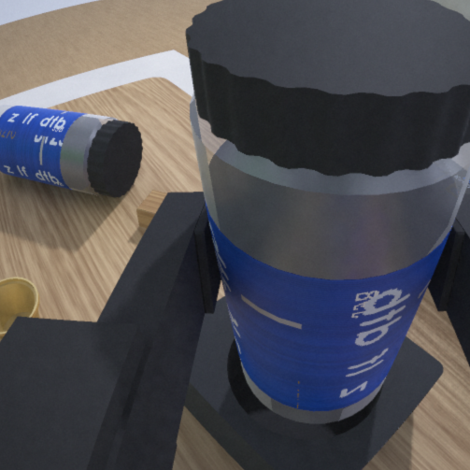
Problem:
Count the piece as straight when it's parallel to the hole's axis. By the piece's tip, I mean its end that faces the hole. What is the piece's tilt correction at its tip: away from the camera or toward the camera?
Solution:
The tip needs 7° toward the camera.
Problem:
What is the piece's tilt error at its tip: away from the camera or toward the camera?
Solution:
The tip is off by 7° away from the camera.
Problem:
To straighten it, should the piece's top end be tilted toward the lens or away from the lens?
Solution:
Away from the lens, 7 degrees.
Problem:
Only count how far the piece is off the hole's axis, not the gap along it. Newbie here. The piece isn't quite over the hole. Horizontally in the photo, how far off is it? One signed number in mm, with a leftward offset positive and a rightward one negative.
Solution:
-1.9 mm
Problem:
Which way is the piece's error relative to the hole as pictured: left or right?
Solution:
Right
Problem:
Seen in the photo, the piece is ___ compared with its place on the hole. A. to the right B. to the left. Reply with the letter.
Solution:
A
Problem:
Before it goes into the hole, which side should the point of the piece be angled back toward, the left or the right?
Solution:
It should be angled back toward the left.
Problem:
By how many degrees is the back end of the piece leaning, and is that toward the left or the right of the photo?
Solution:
4°, toward the left.
